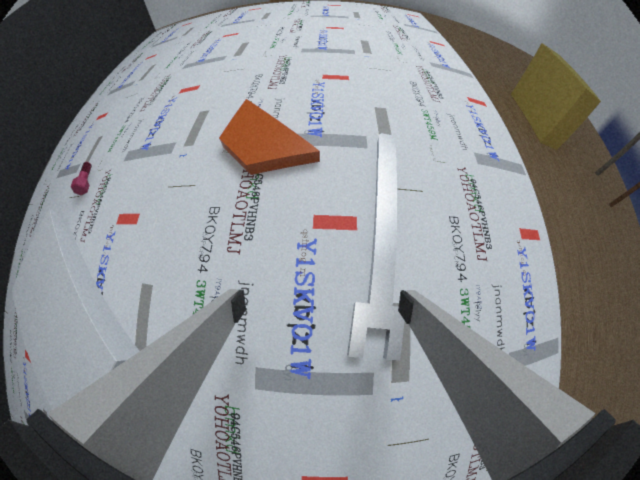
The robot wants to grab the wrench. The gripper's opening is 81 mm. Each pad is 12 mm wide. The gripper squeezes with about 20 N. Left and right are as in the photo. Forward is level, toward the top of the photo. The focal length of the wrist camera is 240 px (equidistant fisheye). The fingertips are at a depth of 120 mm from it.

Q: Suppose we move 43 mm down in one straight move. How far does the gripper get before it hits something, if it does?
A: About 39 mm

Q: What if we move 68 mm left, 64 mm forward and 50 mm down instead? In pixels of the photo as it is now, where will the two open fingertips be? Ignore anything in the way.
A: (196, 226) and (287, 226)

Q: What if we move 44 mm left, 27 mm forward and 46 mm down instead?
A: (212, 268) and (316, 270)

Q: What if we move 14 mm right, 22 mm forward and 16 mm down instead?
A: (277, 267) and (408, 267)

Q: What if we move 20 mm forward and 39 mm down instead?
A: (263, 277) and (379, 278)
